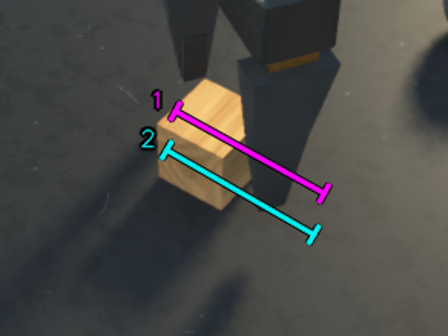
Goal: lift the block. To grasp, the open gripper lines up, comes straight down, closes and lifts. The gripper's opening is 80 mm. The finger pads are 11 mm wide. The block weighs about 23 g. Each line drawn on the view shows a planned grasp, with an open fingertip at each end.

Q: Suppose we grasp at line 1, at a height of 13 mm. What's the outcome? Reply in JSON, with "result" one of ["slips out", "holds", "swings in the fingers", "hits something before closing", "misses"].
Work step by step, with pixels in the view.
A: Open fingertips: [175, 111] and [324, 193]
Way in: clear.
The fingers overlap it by 20 mm from their tips.
Width at the pads: 34 mm
Once gripped, the pads press on it about 5° from head-on.
Weight: about 23 g
Center of mass: [213, 143], 9 mm horizontally from the middle of where it's gripped
The pads can hold that.
Answer: {"result": "holds"}
